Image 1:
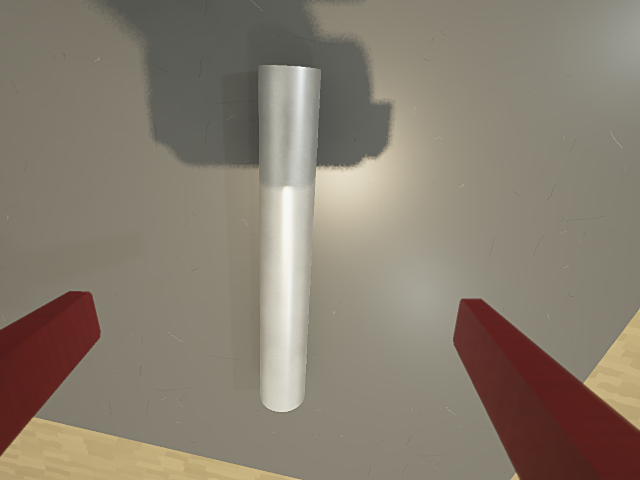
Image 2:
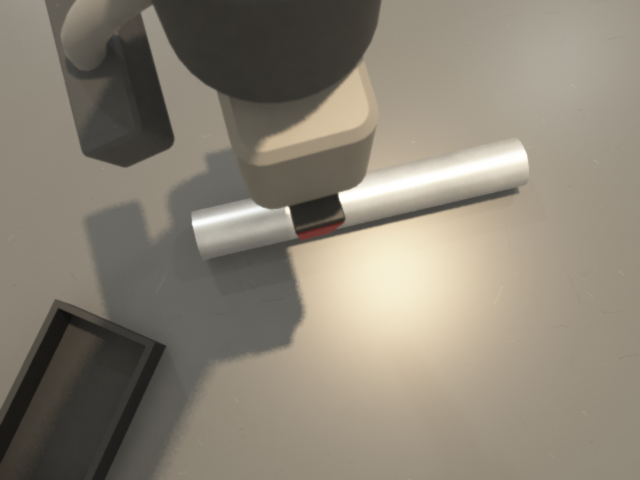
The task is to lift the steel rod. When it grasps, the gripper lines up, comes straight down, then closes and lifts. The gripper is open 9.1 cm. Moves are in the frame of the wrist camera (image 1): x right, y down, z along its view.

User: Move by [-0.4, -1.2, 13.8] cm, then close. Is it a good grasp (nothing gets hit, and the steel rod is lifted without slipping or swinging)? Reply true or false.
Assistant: true

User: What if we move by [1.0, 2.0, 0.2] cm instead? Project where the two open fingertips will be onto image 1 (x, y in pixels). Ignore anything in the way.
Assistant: [137, 390] and [491, 396]

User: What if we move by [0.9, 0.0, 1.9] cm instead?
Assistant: [164, 300] and [462, 306]

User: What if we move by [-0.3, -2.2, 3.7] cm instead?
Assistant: [151, 230] and [409, 235]
